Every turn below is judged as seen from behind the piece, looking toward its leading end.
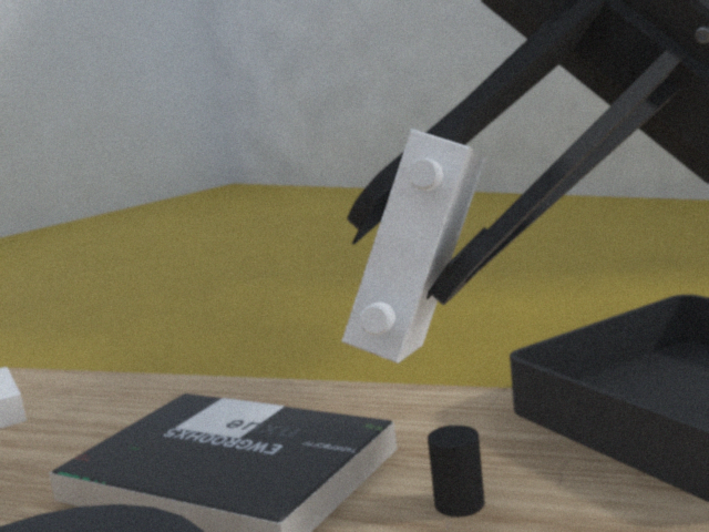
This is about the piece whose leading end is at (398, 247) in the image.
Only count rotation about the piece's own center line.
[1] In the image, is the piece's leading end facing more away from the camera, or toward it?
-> Toward

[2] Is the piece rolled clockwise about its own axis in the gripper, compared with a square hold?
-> Yes

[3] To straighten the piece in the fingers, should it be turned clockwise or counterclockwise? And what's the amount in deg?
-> Counterclockwise, 22 degrees
